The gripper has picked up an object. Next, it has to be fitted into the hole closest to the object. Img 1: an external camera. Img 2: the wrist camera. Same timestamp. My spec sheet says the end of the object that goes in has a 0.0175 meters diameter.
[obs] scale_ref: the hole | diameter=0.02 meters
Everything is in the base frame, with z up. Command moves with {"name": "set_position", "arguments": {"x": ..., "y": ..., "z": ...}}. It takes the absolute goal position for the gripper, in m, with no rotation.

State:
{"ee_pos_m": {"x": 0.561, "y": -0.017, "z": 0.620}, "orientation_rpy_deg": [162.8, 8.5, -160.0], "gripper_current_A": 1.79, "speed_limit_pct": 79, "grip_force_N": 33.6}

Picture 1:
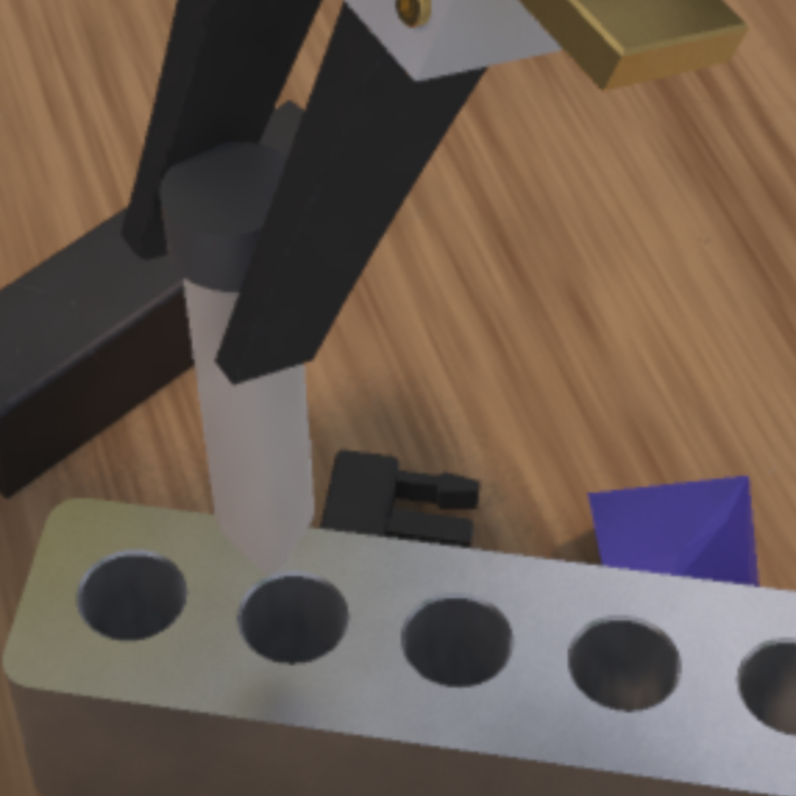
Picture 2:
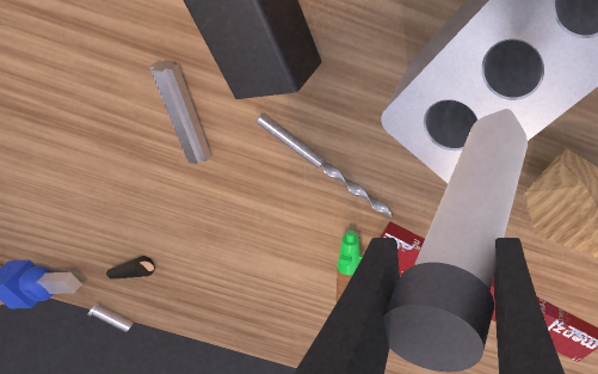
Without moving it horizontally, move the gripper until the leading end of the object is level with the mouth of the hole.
{"name": "set_position", "arguments": {"x": 0.561, "y": -0.017, "z": 0.599}}
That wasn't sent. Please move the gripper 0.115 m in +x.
{"name": "set_position", "arguments": {"x": 0.676, "y": -0.017, "z": 0.620}}
